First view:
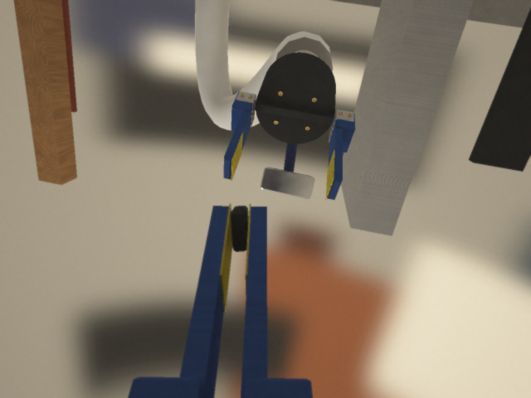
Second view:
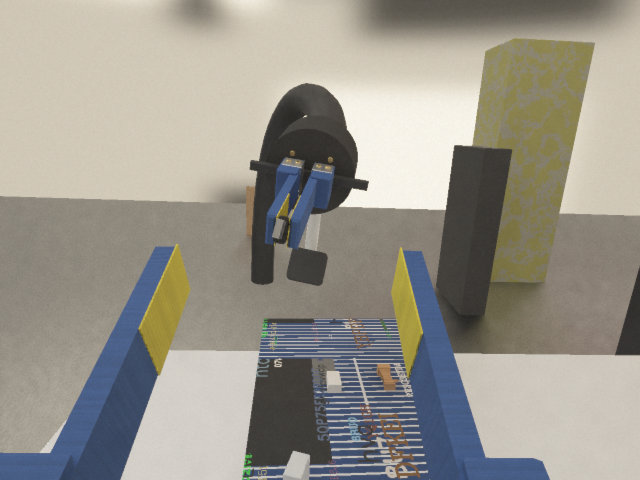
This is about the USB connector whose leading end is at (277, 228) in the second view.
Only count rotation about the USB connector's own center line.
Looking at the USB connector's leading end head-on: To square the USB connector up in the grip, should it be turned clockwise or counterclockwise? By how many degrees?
5° counterclockwise
